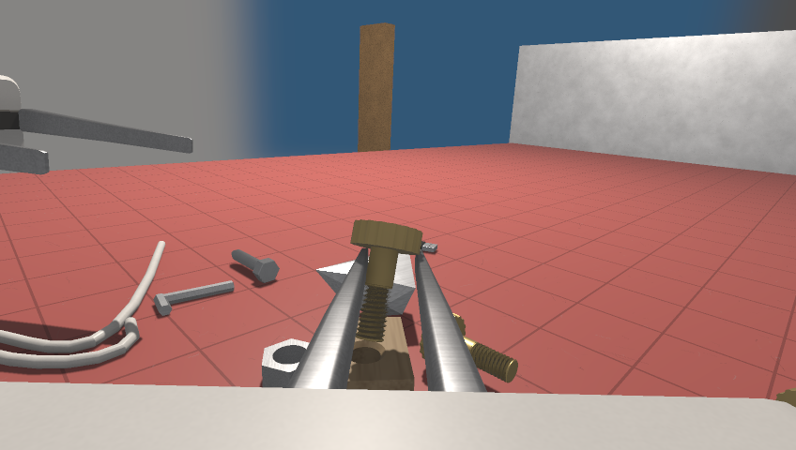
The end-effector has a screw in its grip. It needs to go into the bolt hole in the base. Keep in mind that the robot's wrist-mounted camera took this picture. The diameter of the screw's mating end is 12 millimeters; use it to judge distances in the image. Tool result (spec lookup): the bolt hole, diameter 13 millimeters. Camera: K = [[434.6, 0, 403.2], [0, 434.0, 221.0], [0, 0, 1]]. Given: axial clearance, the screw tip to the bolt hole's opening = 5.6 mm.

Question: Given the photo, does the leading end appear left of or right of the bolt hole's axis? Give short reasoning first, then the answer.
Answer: Leading end at (369, 339), bolt hole at (364, 351)
Gap along the axis ≈ 5.6 mm
Pushed straight in, it lands at (369, 351)
Its miss has a component of 4.1 px right
Scale that way ≈ 2.49 px/mm
Offset = 4.1 / 2.49 = 1.6 mm
Final answer: Right
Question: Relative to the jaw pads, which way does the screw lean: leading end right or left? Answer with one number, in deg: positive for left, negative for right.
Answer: 8
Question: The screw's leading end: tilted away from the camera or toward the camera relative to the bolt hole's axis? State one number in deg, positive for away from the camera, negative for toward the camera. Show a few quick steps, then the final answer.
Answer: If it were straight, the screw would be seen about 59° from end-on
It's seen about 82° from end-on
Its top leans 82 - 59 = 23° away from the camera, so its leading end points toward the camera
Final answer: -23
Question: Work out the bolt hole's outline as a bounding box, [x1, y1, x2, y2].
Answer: [348, 342, 381, 360]
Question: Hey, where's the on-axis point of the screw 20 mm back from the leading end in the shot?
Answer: (377, 289)
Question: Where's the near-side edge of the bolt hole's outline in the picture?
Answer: (364, 360)
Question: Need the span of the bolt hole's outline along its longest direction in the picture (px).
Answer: 32
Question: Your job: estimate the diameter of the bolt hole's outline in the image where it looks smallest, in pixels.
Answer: 18
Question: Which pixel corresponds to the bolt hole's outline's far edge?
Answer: (365, 342)
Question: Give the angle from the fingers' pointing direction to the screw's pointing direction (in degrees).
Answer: 113
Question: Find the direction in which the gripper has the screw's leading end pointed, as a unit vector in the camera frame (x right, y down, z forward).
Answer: [-0.16, 0.98, -0.14]
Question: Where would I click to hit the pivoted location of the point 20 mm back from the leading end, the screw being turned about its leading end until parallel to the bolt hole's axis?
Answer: (370, 293)
